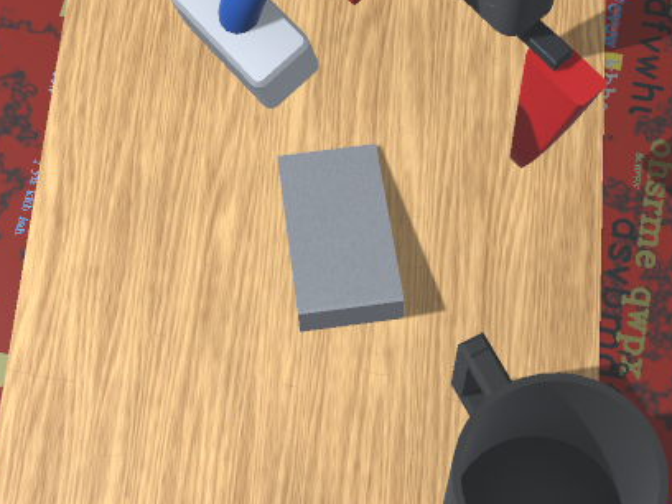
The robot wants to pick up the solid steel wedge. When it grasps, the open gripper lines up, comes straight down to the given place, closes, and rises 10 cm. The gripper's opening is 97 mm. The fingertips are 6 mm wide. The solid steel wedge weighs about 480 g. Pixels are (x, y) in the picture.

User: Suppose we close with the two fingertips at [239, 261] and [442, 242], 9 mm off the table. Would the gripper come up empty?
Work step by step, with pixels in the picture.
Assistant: Way in: clear.
The fingers overlap it by 9 mm from their tips.
Width at the pads: 48 mm
Once gripped, the pads press on it head-on.
Weight: about 480 g
Center of mass: [341, 253], 1 mm horizontally from the middle of where it's gripped
The pads can hold that.
Answer: No.
